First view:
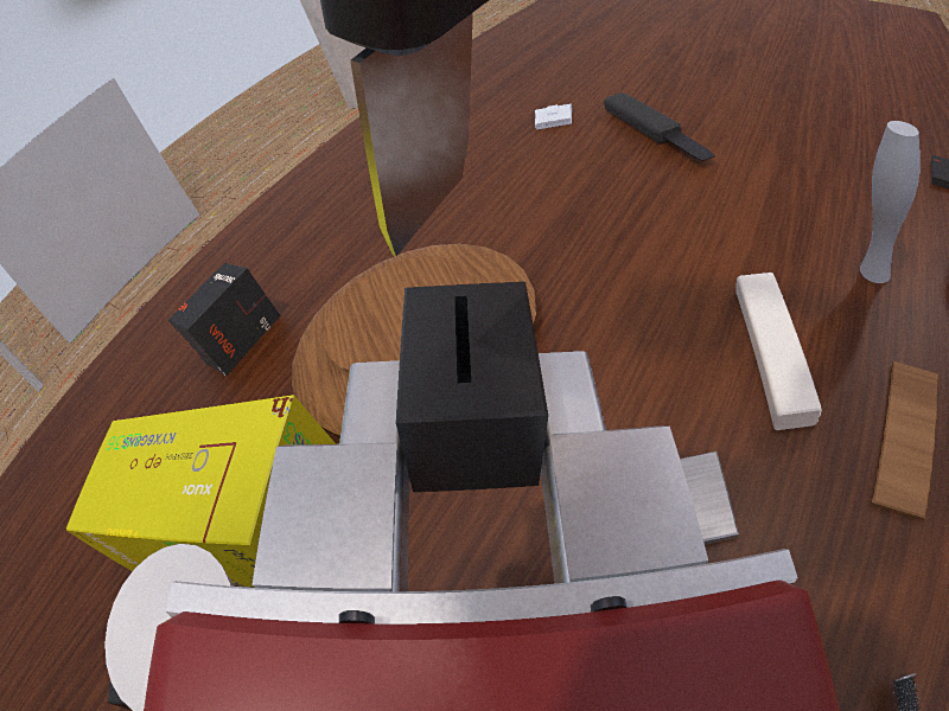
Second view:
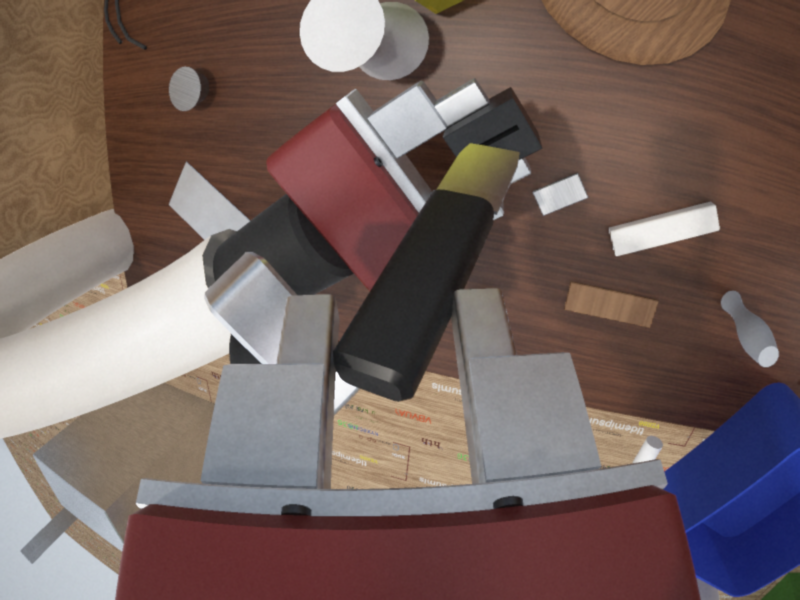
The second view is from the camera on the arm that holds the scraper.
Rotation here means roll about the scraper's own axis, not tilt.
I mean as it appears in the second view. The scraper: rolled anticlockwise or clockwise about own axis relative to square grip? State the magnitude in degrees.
Anticlockwise, 6°
